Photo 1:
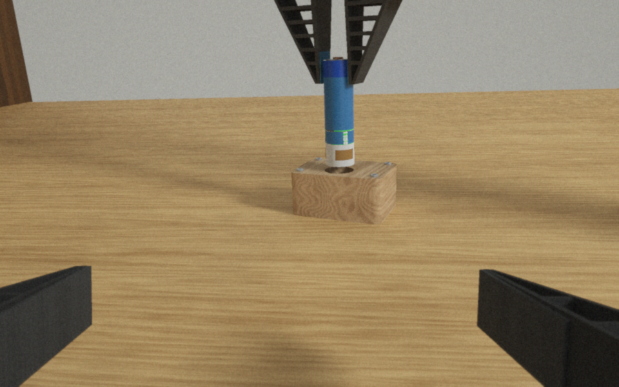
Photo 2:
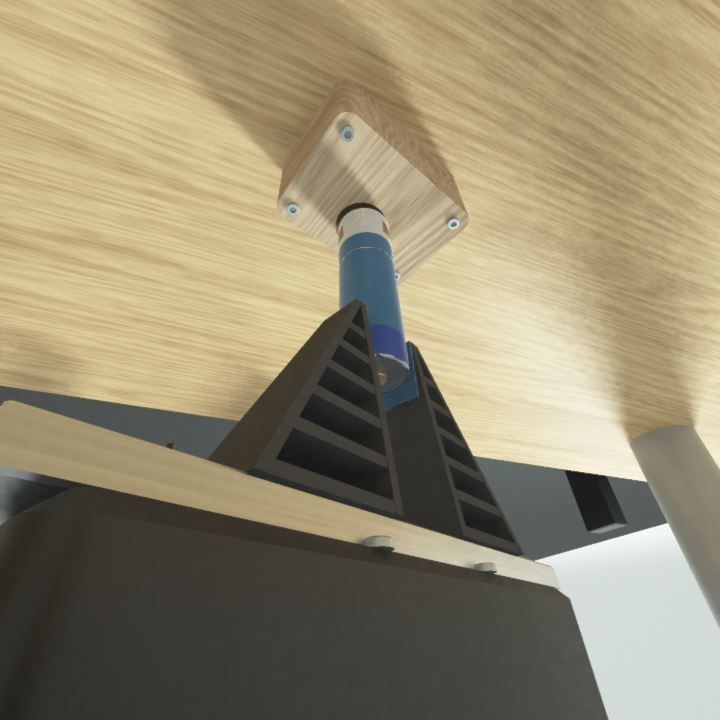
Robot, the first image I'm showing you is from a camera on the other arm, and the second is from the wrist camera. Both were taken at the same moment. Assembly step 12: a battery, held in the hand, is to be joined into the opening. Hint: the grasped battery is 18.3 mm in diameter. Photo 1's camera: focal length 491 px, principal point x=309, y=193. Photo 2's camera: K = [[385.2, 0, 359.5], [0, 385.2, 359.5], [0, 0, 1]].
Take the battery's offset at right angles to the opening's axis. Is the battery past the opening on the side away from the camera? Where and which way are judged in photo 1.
Yes
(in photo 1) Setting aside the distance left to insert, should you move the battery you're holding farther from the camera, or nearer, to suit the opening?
Nearer
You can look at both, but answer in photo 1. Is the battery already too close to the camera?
No
